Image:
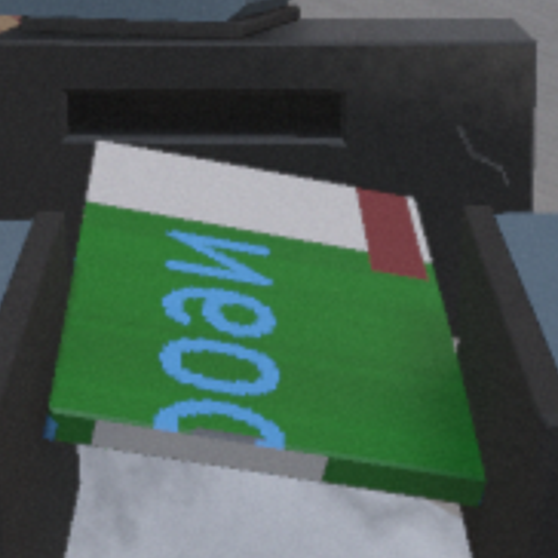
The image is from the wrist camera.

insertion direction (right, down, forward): [0.07, -0.15, 0.99]

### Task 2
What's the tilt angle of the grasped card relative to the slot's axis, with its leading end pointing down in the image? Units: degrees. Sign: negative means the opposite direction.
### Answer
-15

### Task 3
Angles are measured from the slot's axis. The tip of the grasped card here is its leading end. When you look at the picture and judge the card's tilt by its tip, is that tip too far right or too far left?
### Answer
The tip is too far left.

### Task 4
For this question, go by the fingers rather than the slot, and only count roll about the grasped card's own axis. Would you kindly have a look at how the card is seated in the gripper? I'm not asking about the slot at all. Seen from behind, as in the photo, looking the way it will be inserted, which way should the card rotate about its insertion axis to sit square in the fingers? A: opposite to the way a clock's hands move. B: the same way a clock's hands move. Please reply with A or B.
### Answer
A

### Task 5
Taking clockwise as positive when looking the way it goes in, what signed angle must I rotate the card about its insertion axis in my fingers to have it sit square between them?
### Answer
-13°
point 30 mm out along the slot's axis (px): (154, 187)

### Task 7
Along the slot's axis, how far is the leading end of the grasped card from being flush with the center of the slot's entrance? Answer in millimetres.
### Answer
Can't tell exactly from nearly end-on: probably 21 to 34 mm. A look from the side would settle it.
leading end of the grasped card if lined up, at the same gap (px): (160, 178)
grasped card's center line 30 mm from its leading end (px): (268, 436)
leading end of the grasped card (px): (254, 181)
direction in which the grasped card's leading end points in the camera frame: [-0.04, -0.40, 0.92]
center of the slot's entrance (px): (202, 116)

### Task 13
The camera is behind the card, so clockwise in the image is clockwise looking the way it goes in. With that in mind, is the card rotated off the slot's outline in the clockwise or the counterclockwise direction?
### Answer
It's rotated off in the clockwise direction.

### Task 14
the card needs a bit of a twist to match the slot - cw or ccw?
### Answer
ccw
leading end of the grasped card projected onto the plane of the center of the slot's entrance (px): (277, 118)
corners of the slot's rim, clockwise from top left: (65, 94), (340, 96), (340, 138), (67, 136)
